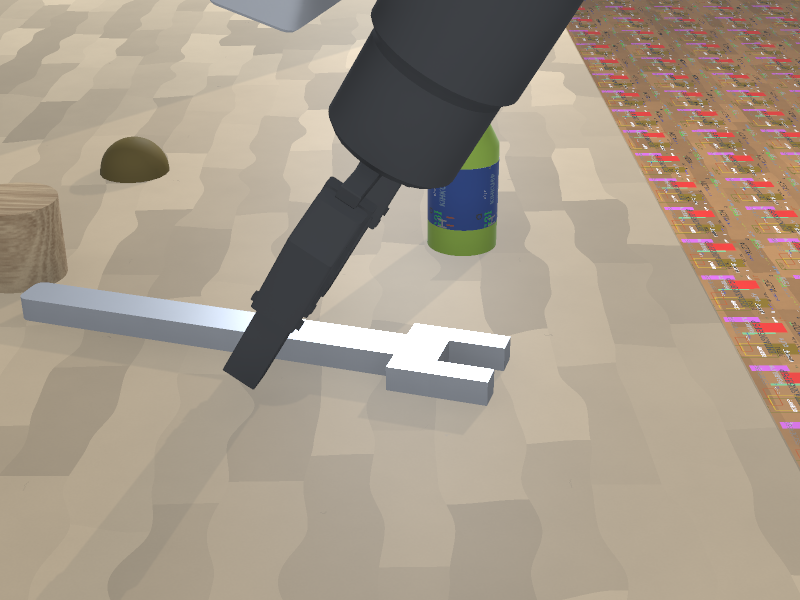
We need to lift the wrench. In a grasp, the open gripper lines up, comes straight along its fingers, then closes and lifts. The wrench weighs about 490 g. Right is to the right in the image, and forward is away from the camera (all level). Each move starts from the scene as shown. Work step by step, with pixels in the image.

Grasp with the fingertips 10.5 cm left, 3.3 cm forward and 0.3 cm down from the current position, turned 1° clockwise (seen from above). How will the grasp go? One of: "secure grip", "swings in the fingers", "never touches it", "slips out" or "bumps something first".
Open fingertips: [25, 337] and [111, 267]
Their height above the table: 0.9 cm
Way in: clear.
The fingers overlap it by 0.7 cm from their tips.
Width at the pads: 1.9 cm
Once gripped, the pads press on it head-on.
Weight: about 490 g
Center of mass: [273, 336]
That's more twist than the pads can resist.
Answer: swings in the fingers

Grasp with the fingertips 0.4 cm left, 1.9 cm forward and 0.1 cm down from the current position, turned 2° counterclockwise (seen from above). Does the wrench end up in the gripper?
Open fingertips: [247, 347] and [301, 273]
Their height above the table: 1.2 cm
Way in: clear.
The fingers overlap it by 0.4 cm from their tips.
Width at the pads: 1.9 cm
Once gripped, the pads press on it head-on.
Weight: about 490 g
Center of mass: [273, 336]
The pads can hold that.
Answer: Yes

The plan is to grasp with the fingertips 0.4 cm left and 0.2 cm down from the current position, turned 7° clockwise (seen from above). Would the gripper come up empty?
Open fingertips: [230, 368] and [309, 293]
Their height above the table: 1.1 cm
Way in: clear.
The fingers overlap it by 0.6 cm from their tips.
Width at the pads: 2.0 cm
Once gripped, the pads press on it about 5° from head-on.
Weight: about 490 g
Center of mass: [273, 336]
The pads can hold that.
Answer: No.

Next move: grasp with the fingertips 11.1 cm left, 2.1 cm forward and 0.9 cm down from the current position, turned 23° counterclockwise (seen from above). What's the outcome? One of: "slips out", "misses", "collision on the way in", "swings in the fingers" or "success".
Open fingertips: [63, 285] and [44, 361]
Their height above the table: 0.4 cm
Way in: a finger hits the wooden cylinder at [52, 269].
Answer: collision on the way in

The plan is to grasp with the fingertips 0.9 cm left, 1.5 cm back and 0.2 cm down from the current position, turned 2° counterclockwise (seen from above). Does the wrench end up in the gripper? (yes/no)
Open fingertips: [227, 387] and [286, 305]
Their height above the table: 1.1 cm
Way in: clear.
The fingers overlap it by 0.5 cm from their tips.
Width at the pads: 1.9 cm
Once gripped, the pads press on it about 5° from head-on.
Weight: about 490 g
Center of mass: [273, 336]
The pads can hold that.
Answer: yes
